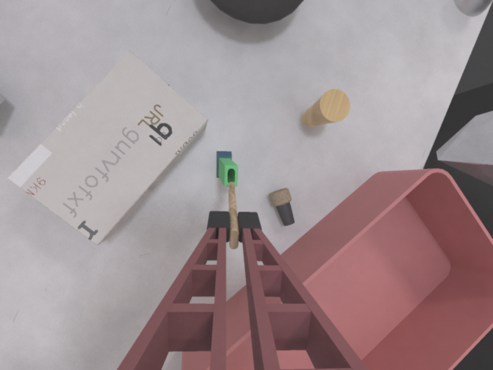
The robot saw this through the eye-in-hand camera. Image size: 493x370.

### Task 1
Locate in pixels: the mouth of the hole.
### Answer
(231, 176)
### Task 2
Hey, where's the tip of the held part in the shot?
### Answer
(231, 188)
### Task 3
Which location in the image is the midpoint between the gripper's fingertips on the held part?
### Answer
(233, 218)
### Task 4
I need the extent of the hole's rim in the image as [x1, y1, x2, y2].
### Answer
[227, 168, 235, 183]
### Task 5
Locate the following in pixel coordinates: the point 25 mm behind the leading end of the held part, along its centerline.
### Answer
(232, 201)
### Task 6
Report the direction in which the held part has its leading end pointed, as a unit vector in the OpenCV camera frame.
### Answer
[-0.06, -0.27, 0.96]
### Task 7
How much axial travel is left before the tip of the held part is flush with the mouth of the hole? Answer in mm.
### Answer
Unclear when looking along the axis: about 0 to 18 mm. A look from the side would settle it.
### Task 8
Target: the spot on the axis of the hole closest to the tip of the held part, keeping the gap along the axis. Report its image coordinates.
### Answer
(232, 177)
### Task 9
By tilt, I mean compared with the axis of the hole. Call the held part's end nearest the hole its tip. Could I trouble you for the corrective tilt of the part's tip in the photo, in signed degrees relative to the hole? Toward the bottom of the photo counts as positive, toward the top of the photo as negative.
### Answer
+4°
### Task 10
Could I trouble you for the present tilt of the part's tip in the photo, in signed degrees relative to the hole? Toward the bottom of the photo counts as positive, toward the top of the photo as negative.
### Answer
-4°
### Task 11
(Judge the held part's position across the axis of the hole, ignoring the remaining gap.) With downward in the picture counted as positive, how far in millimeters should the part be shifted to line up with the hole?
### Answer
-6.7 mm
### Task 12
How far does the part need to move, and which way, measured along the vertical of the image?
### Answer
6.7 mm toward the top
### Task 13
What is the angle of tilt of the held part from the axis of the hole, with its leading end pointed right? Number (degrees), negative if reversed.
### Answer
7
